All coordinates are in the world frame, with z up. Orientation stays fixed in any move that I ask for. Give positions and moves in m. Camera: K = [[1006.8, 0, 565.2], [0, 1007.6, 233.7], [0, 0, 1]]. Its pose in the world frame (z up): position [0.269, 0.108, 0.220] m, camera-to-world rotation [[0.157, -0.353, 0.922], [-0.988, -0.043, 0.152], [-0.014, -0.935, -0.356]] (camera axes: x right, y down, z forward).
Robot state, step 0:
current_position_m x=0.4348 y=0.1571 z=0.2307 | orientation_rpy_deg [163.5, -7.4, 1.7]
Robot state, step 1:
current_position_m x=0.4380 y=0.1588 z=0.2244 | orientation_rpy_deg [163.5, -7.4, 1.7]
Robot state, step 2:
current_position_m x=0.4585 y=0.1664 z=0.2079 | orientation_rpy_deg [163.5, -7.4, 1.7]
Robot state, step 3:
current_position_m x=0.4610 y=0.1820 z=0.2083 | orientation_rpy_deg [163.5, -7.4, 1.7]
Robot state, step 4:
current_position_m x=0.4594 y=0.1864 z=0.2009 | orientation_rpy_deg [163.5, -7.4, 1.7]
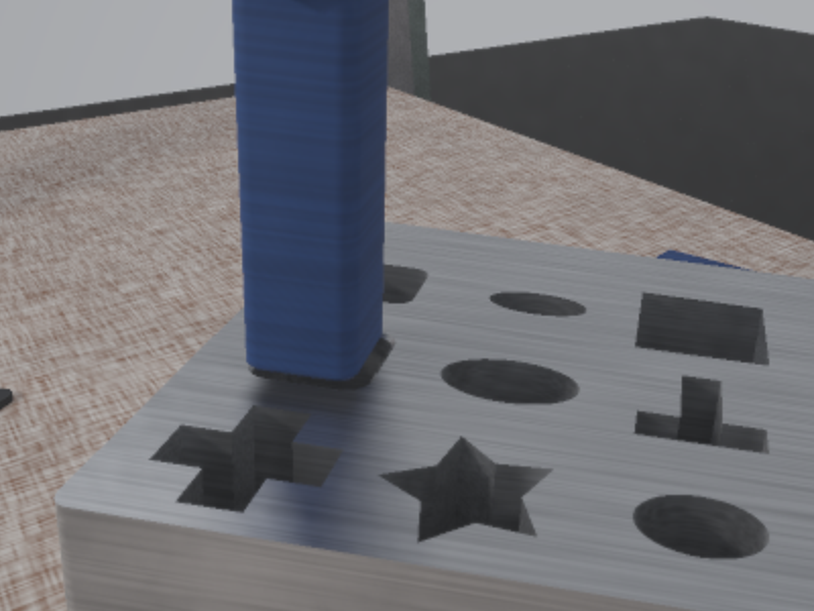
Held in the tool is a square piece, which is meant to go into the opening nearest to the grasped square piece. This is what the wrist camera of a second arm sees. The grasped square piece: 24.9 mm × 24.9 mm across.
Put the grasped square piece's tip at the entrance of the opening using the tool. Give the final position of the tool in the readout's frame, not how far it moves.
x=0.4646 y=0.1870 z=0.1972
